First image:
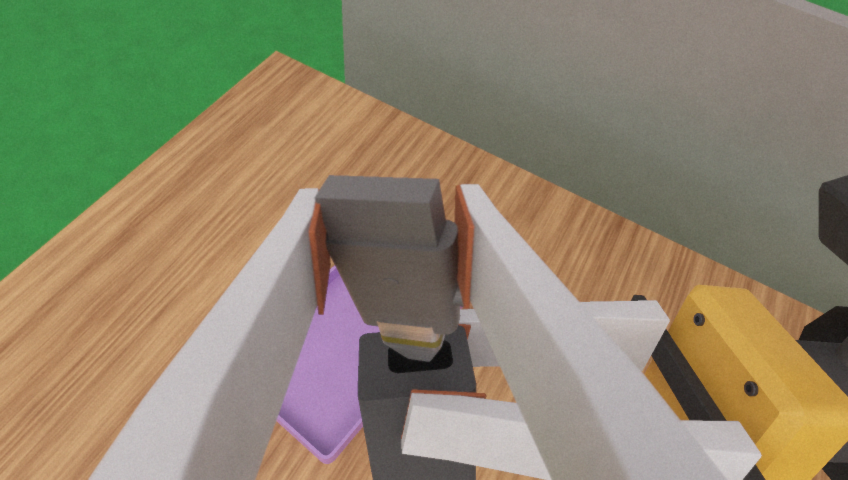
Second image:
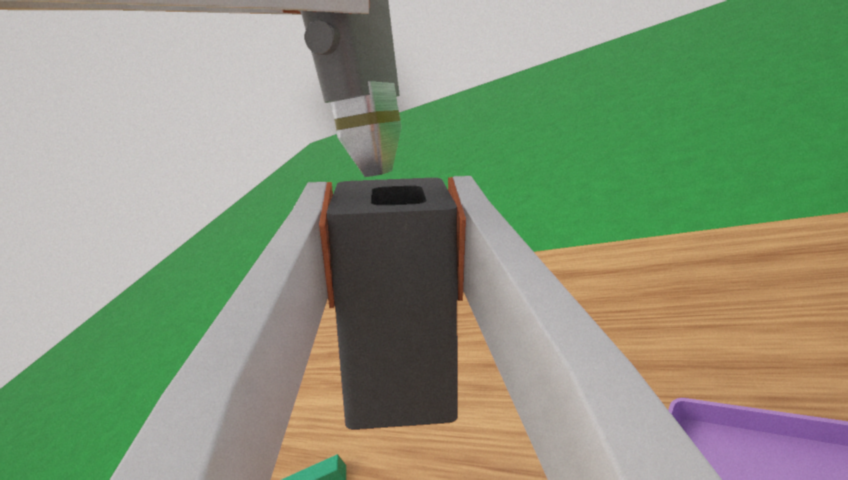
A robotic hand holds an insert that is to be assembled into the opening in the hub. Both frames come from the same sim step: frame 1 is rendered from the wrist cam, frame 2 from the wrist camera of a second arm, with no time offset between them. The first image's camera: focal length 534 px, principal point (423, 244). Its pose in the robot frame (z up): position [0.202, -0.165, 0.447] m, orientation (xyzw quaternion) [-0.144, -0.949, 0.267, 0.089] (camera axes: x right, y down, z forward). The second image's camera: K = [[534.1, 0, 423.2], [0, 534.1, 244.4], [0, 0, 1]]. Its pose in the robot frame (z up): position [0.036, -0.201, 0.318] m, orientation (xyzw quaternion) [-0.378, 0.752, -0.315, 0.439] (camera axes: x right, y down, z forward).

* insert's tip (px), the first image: (420, 353)
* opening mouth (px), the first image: (420, 355)
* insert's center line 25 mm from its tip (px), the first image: (406, 303)
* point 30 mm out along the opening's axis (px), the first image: (414, 287)
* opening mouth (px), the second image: (397, 194)
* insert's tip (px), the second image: (378, 174)
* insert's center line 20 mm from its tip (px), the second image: (364, 94)
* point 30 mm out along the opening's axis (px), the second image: (392, 74)
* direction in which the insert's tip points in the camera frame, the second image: [0.16, 0.96, 0.21]
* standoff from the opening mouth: 5.7 mm
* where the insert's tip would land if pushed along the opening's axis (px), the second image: (379, 195)
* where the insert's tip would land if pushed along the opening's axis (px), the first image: (421, 366)
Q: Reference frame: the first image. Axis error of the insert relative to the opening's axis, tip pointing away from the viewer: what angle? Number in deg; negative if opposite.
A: 7.6
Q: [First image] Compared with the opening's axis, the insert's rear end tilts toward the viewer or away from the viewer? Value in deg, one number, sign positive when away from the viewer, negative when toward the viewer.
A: -7.6
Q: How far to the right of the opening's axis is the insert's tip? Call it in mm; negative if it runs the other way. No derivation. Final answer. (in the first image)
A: 0.2
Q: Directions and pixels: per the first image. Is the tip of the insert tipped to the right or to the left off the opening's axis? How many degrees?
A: right, 6.5°
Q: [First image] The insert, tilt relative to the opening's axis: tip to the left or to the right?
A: right
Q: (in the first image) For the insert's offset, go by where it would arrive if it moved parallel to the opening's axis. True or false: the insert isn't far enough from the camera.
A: True
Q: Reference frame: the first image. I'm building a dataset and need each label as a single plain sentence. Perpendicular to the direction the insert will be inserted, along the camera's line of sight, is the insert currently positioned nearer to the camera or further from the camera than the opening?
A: It is positioned nearer to the camera.
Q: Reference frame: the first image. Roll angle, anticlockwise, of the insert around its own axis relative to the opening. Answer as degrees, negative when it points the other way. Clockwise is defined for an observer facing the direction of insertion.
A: -20.9
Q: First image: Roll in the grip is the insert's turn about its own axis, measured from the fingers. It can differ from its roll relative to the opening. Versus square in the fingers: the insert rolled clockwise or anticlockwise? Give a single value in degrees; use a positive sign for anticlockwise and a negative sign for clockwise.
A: -19.8
